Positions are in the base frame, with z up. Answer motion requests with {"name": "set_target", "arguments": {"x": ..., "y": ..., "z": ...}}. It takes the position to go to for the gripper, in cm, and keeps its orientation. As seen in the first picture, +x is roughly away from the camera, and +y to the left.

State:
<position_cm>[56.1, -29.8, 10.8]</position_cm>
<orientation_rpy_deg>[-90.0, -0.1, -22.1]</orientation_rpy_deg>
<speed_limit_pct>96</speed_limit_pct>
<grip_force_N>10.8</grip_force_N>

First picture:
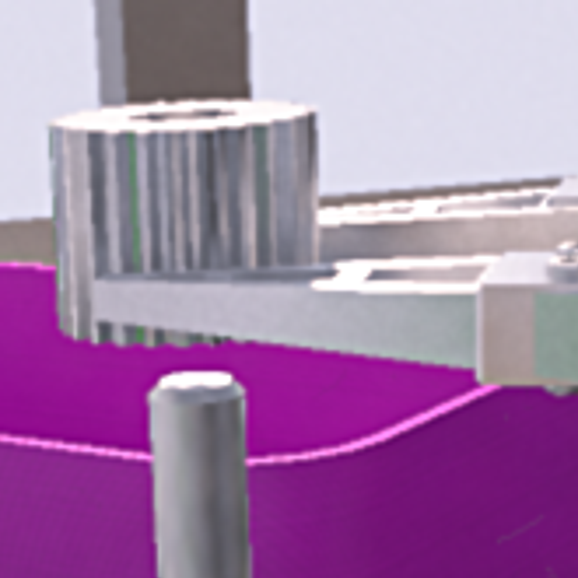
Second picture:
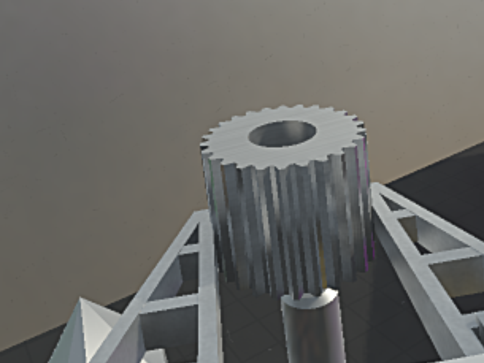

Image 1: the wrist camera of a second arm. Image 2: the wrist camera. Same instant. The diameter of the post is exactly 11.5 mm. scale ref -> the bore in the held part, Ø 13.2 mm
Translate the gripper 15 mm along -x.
{"name": "set_target", "arguments": {"x": 54.6, "y": -29.8, "z": 10.8}}
